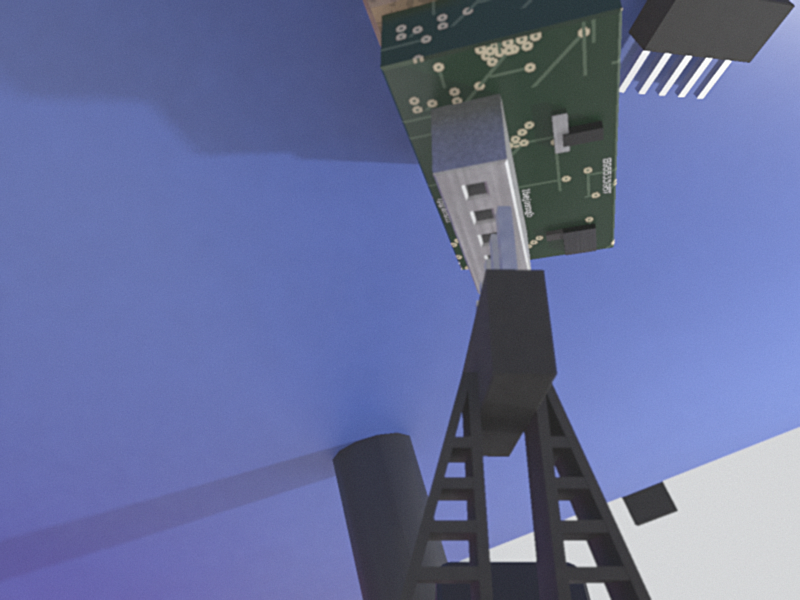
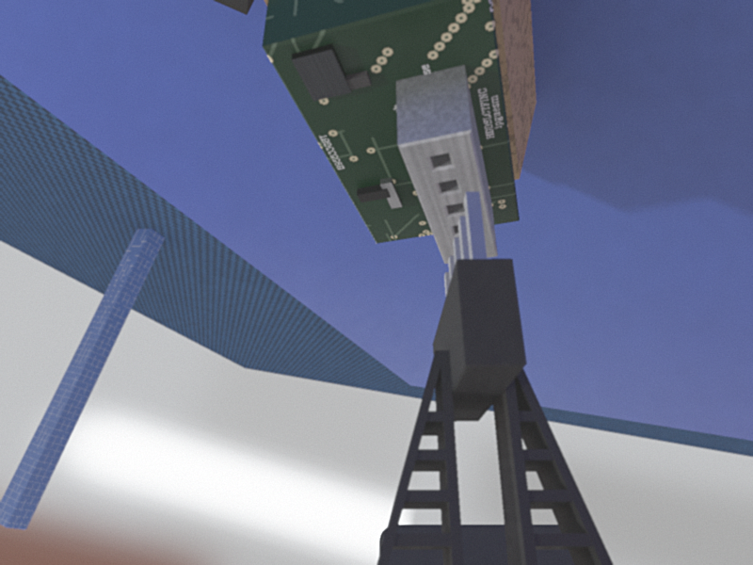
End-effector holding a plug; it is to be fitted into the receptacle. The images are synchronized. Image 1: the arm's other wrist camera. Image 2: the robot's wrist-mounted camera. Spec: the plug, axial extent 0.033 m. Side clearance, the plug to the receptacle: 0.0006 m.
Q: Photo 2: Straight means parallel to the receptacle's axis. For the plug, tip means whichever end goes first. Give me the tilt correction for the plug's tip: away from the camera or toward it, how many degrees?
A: Away from the camera, 2°

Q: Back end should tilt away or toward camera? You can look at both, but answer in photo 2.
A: toward

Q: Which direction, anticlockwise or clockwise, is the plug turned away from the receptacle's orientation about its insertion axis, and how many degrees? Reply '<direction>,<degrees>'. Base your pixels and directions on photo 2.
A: clockwise,17

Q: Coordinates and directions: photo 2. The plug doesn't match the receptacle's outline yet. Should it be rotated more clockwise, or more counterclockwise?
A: It should be rotated more counterclockwise.

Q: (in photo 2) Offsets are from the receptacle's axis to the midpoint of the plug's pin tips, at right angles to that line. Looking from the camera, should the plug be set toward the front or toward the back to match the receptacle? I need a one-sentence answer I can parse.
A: It should be set toward the front.
